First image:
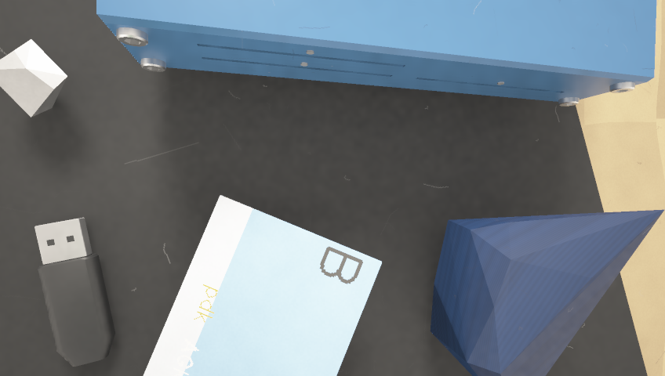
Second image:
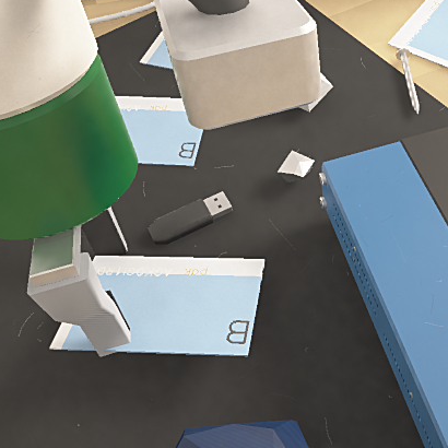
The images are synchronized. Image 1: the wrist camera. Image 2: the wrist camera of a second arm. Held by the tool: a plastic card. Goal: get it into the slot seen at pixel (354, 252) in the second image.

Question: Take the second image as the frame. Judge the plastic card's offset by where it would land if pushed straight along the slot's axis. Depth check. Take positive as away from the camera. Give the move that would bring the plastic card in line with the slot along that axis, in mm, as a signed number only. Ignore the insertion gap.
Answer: -14.6

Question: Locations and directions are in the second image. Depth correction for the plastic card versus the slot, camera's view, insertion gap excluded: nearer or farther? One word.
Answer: nearer

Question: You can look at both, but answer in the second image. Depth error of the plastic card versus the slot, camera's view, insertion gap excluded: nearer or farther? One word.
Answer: farther

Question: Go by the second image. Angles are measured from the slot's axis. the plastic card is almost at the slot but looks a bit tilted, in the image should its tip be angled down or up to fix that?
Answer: its tip should be angled up.

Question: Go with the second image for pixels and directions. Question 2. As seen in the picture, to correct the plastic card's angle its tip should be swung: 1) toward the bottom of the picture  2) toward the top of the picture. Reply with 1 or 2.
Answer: 2

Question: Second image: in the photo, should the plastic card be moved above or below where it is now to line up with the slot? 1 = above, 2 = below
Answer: 1

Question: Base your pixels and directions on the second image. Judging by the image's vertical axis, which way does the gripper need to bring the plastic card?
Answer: Up

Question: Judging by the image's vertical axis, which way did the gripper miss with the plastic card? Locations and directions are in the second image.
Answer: Down

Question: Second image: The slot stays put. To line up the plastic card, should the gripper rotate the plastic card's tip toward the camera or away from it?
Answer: Rotate the tip 12° away from the camera.
